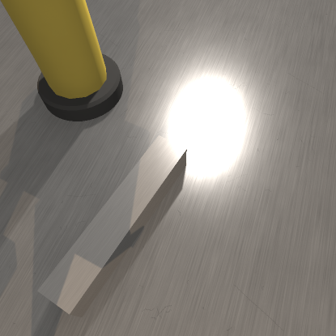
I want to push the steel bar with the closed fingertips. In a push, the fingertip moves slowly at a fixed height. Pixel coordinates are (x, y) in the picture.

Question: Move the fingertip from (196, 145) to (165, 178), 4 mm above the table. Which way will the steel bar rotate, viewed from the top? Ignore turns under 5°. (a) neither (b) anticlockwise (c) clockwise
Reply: a
